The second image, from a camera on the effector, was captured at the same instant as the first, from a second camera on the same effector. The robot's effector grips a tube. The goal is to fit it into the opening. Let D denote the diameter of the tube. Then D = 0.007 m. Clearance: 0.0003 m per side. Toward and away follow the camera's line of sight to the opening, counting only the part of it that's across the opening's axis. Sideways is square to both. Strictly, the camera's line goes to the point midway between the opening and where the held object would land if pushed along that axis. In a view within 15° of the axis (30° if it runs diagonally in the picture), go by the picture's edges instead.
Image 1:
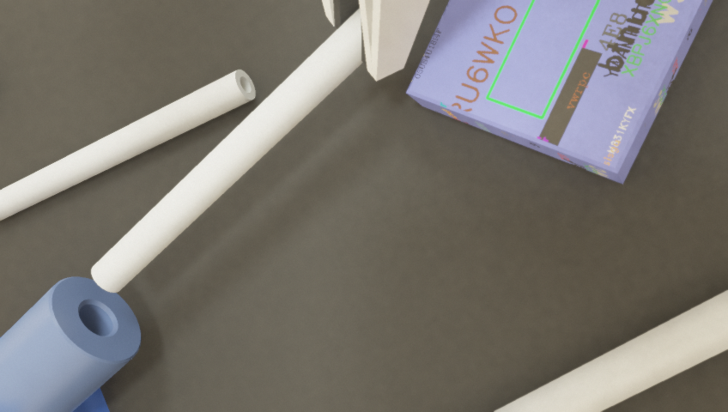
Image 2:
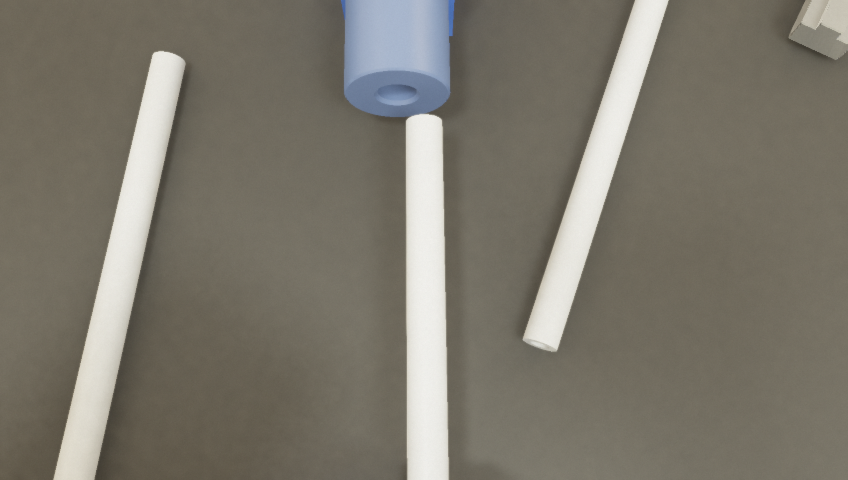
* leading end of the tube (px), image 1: (106, 278)
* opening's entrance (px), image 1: (98, 317)
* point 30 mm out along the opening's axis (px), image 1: (199, 223)
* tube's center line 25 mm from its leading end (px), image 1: (190, 198)
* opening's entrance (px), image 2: (397, 95)
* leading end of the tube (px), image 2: (424, 122)
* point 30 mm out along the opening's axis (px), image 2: (397, 242)
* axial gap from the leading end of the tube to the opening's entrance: 6.0 mm
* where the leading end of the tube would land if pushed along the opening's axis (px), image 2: (423, 94)
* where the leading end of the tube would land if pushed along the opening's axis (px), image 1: (87, 296)
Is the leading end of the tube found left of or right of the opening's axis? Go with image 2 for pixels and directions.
right
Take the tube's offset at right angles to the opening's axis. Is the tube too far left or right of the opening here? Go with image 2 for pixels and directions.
right
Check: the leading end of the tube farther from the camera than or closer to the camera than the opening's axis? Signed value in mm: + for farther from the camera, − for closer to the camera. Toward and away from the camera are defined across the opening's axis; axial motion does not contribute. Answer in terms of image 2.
-0.5
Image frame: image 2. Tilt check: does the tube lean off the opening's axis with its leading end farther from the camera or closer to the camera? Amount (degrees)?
0°
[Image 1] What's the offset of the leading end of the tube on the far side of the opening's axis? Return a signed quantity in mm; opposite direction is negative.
2.7
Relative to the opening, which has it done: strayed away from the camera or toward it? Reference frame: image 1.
away
